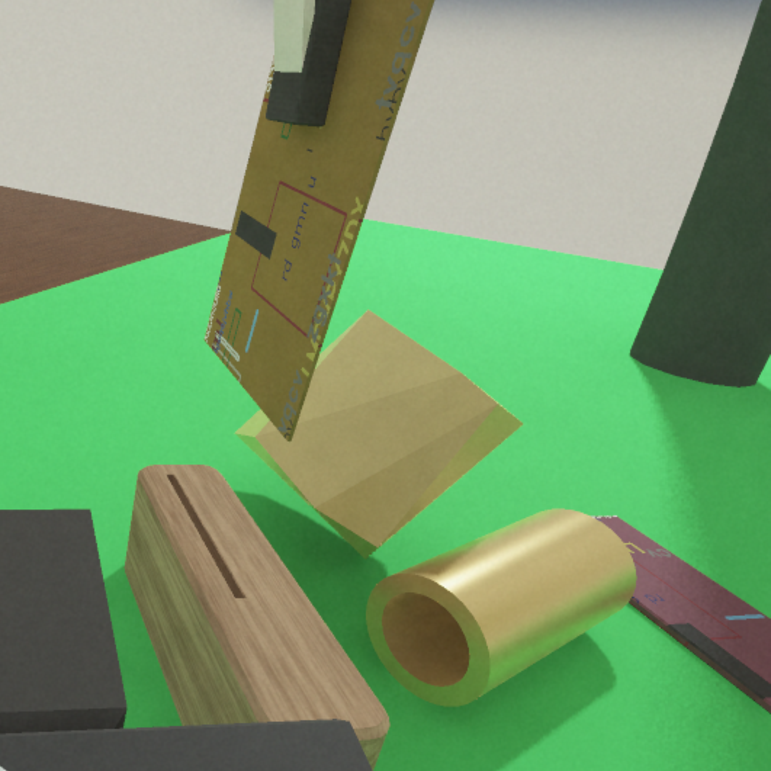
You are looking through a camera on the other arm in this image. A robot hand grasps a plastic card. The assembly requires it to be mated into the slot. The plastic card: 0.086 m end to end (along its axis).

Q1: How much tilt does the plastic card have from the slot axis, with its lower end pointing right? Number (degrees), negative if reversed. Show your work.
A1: Lower end at (241, 384)
50 mm back along its center line: (300, 174)
If it were straight, that would be at (283, 171)
The difference has a component of 16.5 px right
At about 4.85 px/mm, that's 16.5 / 4.85 = 3.4 mm
Its back end leans asin(3.4 / 50) = 4° that way, so its lower end points left
Final answer: -4

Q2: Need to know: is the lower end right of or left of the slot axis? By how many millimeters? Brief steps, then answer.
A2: Lower end at (241, 384), slot at (200, 527)
Gap along the axis ≈ 41.5 mm
Pushed straight in, it lands at (213, 527)
Its miss has a component of 12.2 px right
Scale that way ≈ 3.87 px/mm
Offset = 12.2 / 3.87 = 3.2 mm
Final answer: 3.2 mm right

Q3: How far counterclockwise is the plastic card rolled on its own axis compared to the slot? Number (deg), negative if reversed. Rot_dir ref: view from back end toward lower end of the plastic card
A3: 0

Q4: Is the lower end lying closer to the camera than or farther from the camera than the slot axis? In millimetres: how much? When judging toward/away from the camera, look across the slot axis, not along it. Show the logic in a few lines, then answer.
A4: Lower end at (241, 384), slot at (200, 527)
Gap along the axis ≈ 41.5 mm
Pushed straight in, it lands at (213, 527)
Its miss has a component of 3.0 px farther from the camera
Scale that way ≈ 2.05 px/mm
Offset = 3.0 / 2.05 = 1.5 mm
Final answer: 1.5 mm farther
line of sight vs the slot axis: 57°
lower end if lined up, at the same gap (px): (228, 384)
